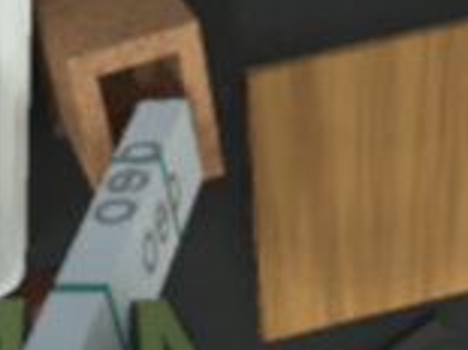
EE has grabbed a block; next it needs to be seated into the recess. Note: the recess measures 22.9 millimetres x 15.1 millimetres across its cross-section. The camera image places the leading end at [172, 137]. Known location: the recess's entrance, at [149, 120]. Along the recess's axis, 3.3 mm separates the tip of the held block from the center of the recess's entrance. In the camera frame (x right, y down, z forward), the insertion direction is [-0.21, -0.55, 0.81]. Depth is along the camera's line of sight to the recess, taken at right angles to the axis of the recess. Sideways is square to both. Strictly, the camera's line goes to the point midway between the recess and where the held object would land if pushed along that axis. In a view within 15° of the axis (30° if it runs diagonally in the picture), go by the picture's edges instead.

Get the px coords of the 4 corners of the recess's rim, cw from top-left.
[96, 76], [178, 51], [198, 162], [121, 185]
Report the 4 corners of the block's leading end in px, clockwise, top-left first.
[145, 103], [184, 100], [199, 171], [161, 172]
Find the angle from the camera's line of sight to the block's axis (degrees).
36
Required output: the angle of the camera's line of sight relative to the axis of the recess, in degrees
30
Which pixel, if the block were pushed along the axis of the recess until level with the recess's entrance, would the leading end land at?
[167, 129]
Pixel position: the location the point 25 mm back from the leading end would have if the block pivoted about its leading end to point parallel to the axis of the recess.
[215, 205]
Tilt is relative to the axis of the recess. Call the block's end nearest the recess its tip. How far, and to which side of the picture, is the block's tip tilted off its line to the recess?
29° to the right
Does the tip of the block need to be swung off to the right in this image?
No.
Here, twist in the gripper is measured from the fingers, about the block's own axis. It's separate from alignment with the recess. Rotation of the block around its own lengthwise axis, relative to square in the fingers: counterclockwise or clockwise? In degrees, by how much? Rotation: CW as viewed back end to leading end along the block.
15° counterclockwise
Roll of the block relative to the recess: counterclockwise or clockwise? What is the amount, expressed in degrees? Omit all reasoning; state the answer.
1° counterclockwise
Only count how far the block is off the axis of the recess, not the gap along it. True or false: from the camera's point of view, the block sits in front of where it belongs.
False
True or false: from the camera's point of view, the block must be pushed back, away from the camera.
False
